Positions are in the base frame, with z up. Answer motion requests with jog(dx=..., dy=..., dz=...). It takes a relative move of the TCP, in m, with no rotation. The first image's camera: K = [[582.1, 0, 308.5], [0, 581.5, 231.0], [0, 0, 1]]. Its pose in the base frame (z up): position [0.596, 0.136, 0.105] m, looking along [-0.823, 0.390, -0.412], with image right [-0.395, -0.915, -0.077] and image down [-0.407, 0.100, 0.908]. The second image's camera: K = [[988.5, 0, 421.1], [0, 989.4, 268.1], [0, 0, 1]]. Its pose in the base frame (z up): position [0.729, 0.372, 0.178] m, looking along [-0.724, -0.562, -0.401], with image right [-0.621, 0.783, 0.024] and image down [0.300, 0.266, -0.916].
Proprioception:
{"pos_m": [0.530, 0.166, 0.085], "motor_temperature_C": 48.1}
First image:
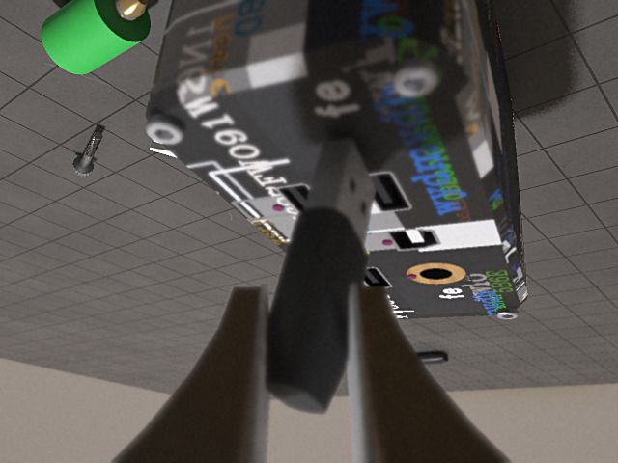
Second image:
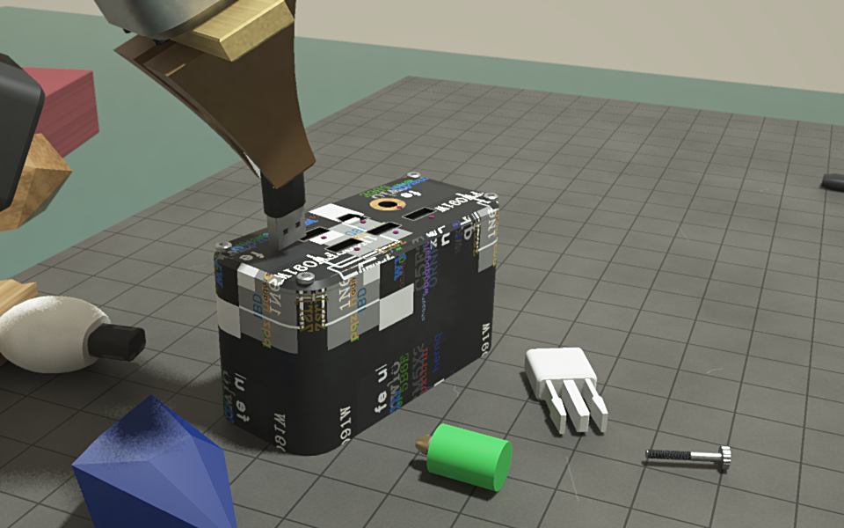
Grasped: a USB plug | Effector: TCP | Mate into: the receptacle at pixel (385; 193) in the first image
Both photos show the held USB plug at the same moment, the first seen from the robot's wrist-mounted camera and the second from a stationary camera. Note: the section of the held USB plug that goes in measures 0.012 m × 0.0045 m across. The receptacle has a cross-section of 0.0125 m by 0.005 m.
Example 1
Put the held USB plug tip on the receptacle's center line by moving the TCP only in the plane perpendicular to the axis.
jog(dx=-0.012, dy=-0.002, dz=0.000)

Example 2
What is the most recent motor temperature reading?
48.1 C

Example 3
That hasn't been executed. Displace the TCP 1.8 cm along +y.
jog(dx=0.000, dy=0.018, dz=0.000)
